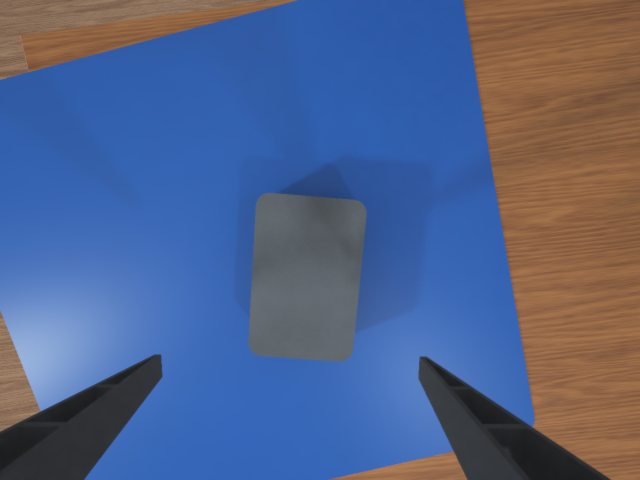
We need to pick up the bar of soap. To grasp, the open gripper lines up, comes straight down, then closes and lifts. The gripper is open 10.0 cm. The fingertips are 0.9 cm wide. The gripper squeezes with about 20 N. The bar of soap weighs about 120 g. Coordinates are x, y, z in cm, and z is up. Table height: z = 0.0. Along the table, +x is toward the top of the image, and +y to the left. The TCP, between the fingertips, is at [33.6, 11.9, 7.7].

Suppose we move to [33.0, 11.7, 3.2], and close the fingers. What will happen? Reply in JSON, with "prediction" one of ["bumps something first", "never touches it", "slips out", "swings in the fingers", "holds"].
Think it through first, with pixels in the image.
Open fingertips: [210, 330] and [393, 332]
Their height above the table: 3.2 cm
Way in: clear.
Between the pads: nothing. They close 0.5 cm short of it.
Answer: {"prediction": "never touches it"}
